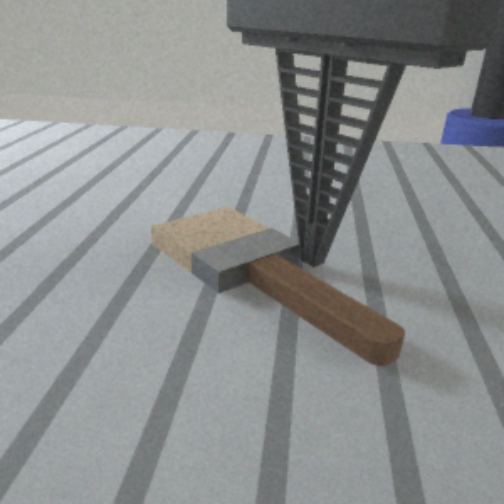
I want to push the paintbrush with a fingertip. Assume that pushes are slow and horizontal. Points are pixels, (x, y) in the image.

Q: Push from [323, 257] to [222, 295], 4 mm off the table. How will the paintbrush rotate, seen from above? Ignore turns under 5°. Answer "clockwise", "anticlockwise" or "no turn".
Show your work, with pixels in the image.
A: In the image, it goes mostly left.
The center of mass is at [251, 261].
The push's line passes below the center of mass.
Pushing left, below the center of mass, turns it clockwise.
Answer: clockwise
